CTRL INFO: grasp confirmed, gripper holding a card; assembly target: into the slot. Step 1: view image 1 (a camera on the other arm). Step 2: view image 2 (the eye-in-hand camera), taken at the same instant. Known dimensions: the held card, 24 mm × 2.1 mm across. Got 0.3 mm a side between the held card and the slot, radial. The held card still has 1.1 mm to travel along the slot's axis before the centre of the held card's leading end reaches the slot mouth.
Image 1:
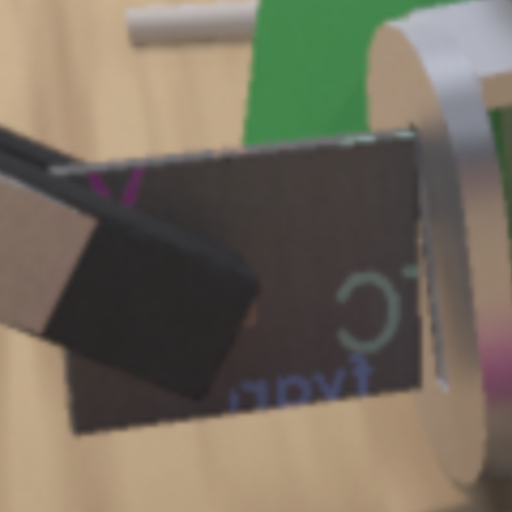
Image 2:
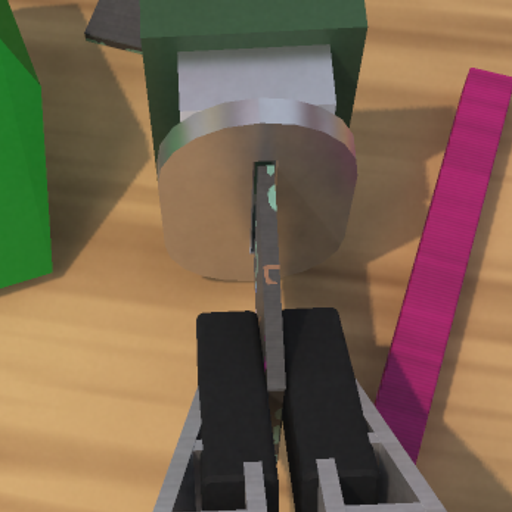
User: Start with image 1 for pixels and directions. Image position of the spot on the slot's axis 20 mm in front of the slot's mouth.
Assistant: [212, 304]

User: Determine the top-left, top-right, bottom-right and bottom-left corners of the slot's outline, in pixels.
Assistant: [409, 122], [419, 131], [447, 389], [437, 379]

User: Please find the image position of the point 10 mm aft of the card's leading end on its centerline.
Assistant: [308, 273]

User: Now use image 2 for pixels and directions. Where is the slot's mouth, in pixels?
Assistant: [262, 211]

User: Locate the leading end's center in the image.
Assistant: [263, 217]

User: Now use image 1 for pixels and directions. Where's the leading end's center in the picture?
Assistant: [417, 260]

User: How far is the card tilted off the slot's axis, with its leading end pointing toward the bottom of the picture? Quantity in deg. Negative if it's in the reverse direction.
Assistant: 5

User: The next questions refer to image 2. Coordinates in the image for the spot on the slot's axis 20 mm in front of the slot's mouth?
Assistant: [272, 342]

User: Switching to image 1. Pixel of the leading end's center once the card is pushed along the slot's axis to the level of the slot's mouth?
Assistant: [428, 258]

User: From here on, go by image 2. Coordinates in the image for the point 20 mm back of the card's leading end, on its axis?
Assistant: [269, 345]

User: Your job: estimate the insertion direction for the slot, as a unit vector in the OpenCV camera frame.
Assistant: [-0.04, -0.92, 0.38]

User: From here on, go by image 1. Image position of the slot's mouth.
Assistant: [428, 258]

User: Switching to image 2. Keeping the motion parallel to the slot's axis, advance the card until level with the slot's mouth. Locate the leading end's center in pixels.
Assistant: [262, 210]

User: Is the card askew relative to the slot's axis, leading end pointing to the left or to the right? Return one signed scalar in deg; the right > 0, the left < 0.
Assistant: 1

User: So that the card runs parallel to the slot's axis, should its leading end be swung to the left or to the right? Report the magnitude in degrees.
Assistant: 1° left
